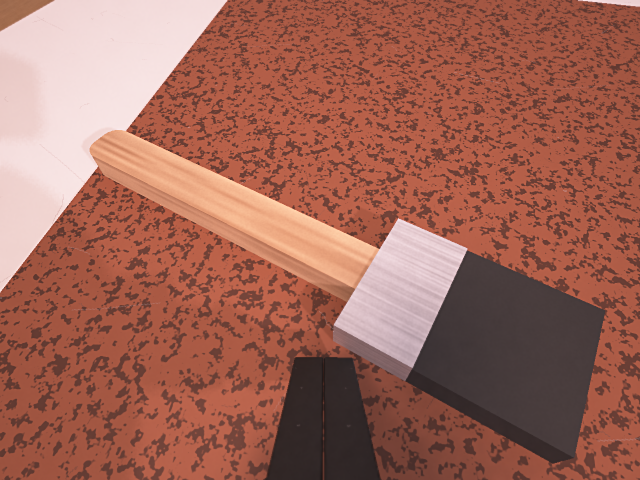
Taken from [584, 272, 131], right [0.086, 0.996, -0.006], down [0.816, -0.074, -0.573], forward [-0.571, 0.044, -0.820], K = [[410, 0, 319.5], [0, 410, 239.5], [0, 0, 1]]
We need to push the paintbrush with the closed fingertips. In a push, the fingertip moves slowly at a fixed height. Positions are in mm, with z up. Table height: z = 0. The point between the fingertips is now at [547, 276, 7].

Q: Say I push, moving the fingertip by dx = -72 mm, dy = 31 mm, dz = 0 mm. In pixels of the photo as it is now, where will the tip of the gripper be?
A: [384, 188]

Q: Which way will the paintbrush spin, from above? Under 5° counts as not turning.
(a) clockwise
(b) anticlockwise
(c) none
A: b

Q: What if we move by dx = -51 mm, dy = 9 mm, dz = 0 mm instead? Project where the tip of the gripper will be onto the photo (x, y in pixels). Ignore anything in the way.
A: [335, 233]
